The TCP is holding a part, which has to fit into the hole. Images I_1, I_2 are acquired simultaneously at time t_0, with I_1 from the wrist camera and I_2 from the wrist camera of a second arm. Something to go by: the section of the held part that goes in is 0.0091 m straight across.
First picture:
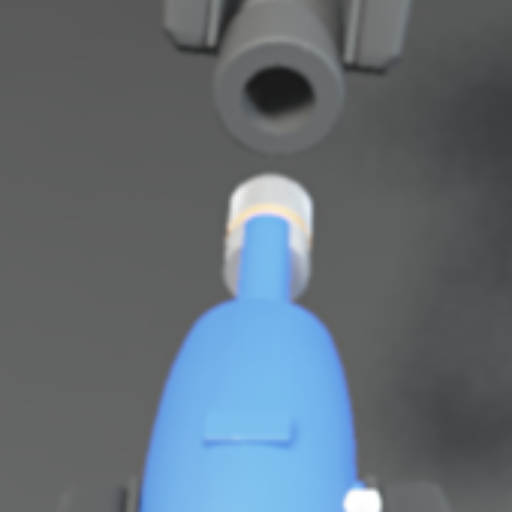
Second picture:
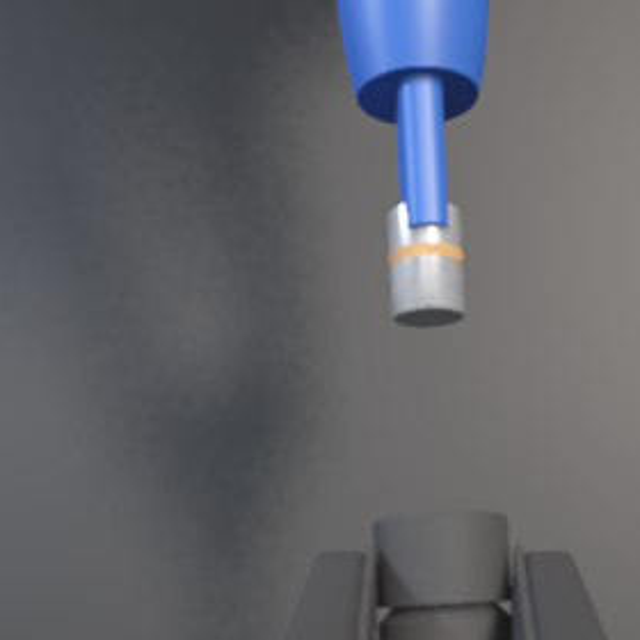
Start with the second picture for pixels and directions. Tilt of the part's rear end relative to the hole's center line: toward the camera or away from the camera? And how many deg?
0°

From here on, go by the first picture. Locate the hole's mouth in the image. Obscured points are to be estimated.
(278, 100)

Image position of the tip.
(271, 208)

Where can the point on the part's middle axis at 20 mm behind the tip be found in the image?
(263, 315)

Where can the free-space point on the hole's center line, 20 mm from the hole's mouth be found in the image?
(272, 186)

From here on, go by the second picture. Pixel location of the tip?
(428, 317)

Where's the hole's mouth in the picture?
(439, 518)

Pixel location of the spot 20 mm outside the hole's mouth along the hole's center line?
(431, 356)

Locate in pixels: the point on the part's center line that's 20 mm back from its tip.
(420, 155)

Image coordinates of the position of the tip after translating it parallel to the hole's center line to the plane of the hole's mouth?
(439, 518)

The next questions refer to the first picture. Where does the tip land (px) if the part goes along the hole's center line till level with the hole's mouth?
(278, 100)
